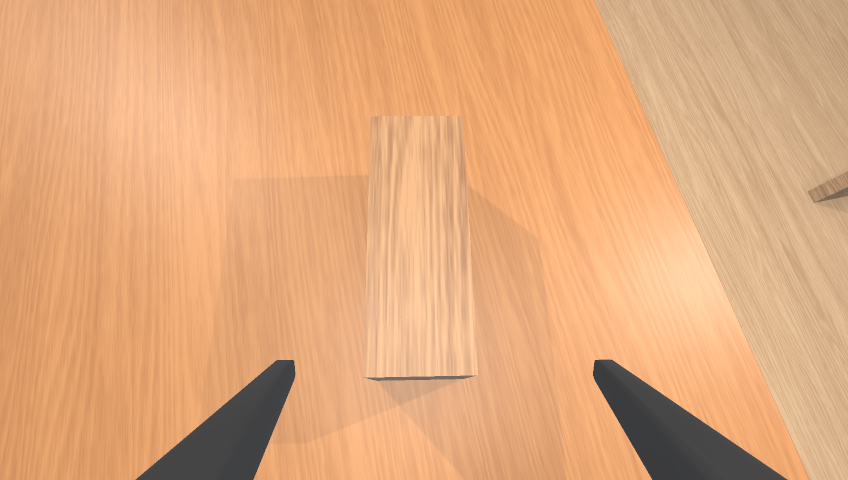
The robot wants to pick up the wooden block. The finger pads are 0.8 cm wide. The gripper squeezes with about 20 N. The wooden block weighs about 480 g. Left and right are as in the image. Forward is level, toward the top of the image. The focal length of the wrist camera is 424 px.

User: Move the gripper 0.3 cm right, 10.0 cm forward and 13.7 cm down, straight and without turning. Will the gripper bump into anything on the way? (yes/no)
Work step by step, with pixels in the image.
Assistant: Path of the gripper's tip: (445, 367) to (434, 235)
Height above the table: 15.8 cm to 2.1 cm
Nothing is in the way.
Answer: no

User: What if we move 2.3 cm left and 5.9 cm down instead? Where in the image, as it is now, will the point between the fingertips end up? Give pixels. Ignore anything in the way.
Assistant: (390, 373)

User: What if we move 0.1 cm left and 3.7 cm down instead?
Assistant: (437, 372)
